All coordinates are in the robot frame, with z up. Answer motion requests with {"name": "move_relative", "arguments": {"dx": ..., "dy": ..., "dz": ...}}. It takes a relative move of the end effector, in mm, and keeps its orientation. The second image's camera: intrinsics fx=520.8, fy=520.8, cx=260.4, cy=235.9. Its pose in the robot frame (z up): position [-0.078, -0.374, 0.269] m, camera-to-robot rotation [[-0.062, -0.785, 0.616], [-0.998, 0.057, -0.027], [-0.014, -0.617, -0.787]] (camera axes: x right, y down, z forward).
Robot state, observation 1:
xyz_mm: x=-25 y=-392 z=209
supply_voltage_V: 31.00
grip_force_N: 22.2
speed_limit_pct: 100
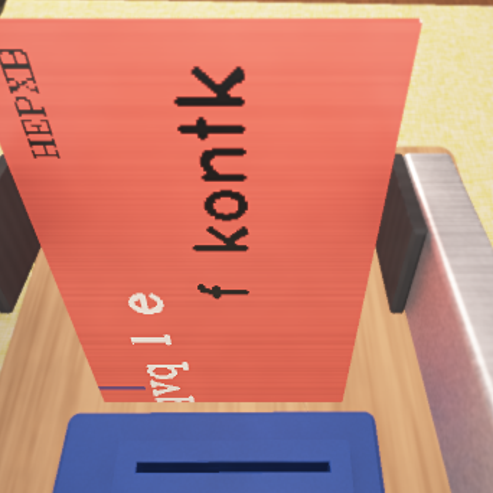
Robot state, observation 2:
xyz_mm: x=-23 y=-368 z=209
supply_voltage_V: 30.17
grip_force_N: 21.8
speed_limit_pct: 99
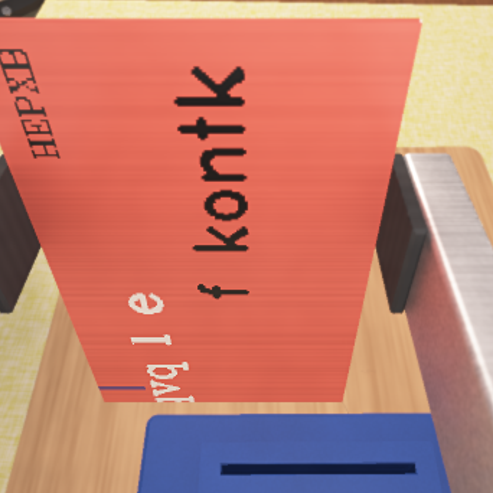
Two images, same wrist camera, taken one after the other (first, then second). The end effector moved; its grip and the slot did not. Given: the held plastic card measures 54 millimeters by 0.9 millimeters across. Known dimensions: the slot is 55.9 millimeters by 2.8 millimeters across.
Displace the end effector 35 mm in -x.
{"name": "move_relative", "arguments": {"dx": -35, "dy": 0, "dz": 0}}
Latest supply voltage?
30.17 V
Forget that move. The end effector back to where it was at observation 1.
{"name": "move_relative", "arguments": {"dx": -2, "dy": -24, "dz": 0}}
